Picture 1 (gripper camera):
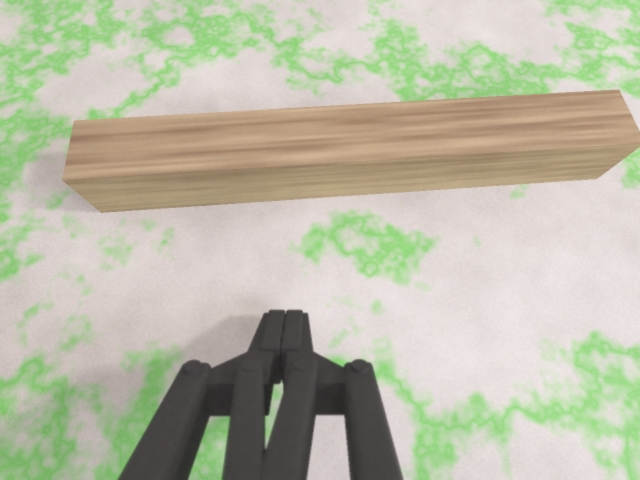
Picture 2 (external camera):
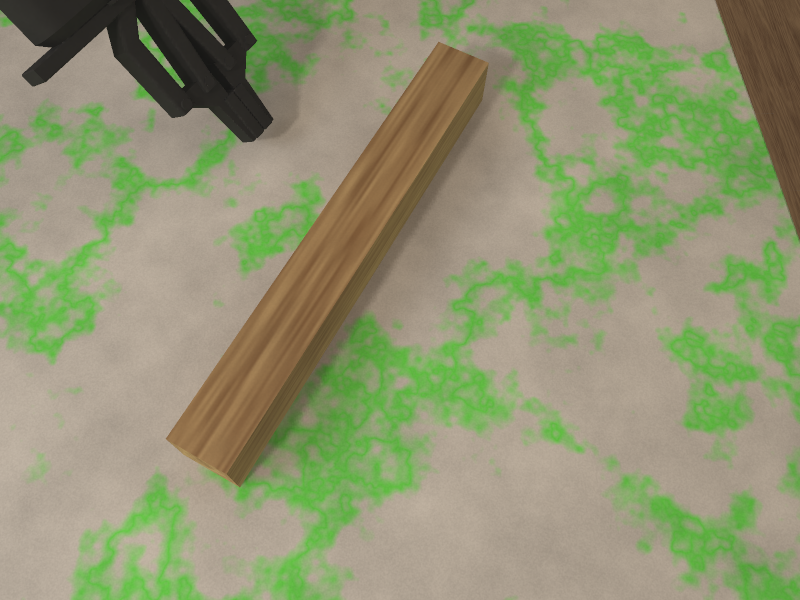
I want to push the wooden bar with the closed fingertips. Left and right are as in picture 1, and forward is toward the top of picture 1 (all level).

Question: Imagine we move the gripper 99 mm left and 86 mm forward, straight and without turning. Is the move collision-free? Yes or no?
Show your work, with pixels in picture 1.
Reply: Path of the gripper's tip: (286, 325) to (66, 125)
Height above the table: 10 mm to 10 mm
After 70 mm, a finger hits the wooden bar at (141, 191).
Answer: No
